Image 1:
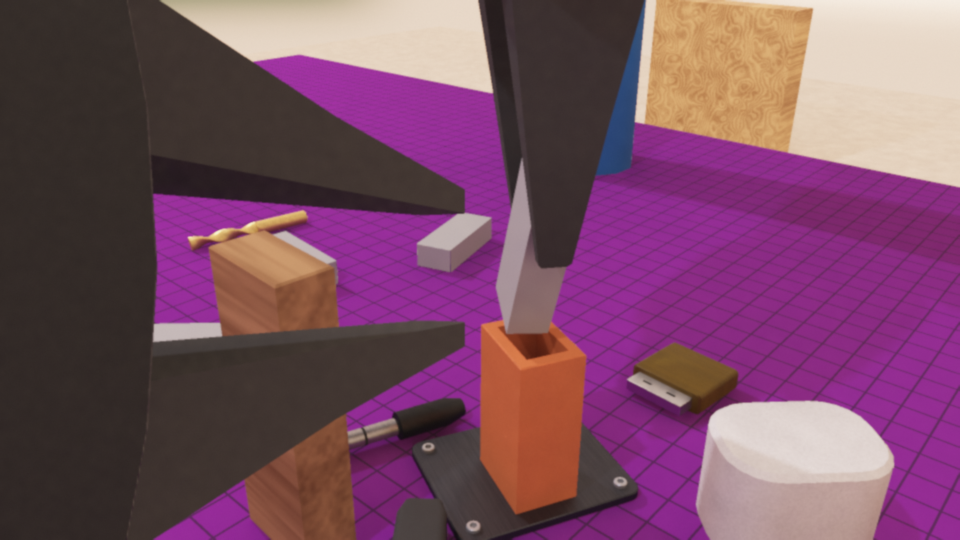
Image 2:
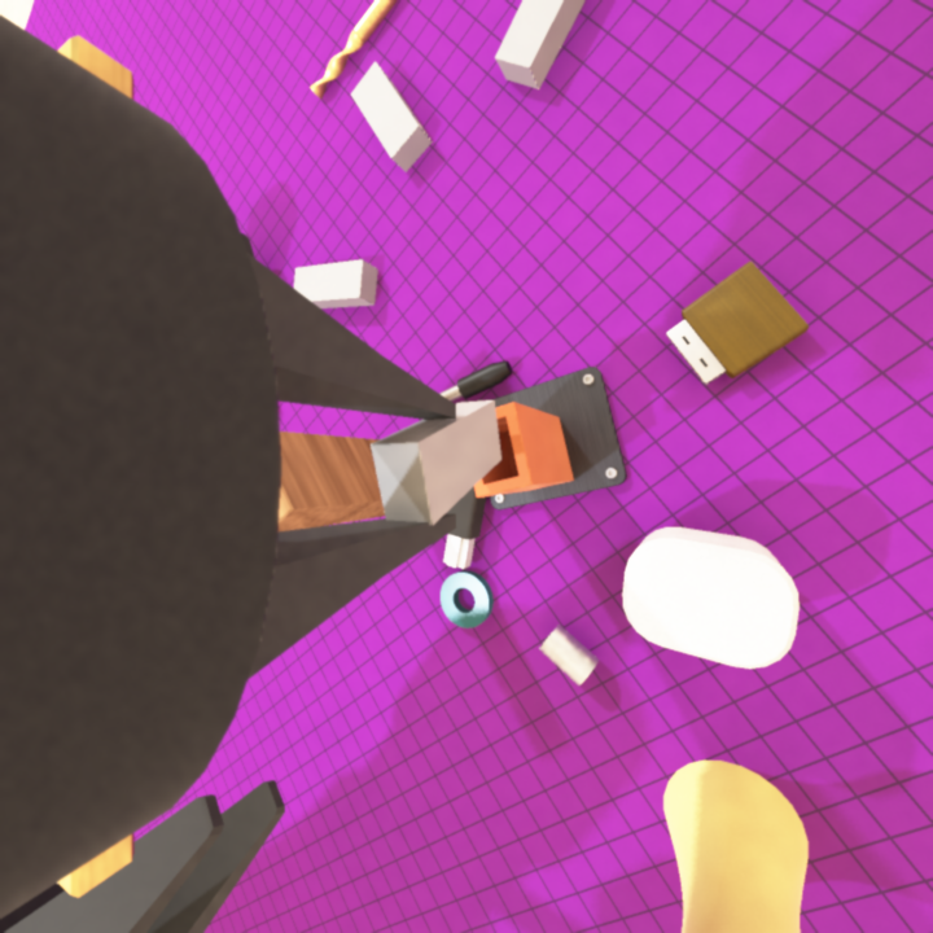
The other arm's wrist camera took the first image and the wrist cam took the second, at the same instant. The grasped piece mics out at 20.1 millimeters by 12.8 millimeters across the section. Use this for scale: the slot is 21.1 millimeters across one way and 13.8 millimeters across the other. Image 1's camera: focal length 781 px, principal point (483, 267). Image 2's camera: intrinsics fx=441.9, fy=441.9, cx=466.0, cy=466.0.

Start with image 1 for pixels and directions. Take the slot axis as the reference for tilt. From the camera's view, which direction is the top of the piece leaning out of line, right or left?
Right
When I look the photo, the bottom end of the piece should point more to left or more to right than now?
right
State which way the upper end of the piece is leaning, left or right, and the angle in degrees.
Right, 8 degrees
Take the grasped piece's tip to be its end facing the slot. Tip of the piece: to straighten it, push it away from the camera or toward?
Toward
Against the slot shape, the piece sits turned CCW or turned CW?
CW
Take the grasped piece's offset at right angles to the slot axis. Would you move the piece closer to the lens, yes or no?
Yes
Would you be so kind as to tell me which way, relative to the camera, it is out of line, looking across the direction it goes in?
Away from the camera
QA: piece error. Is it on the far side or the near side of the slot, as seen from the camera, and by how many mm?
Far side, 5.8 mm
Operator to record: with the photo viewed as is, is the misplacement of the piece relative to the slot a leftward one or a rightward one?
Leftward
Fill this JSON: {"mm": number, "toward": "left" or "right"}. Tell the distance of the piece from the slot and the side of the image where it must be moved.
{"mm": 3.7, "toward": "right"}
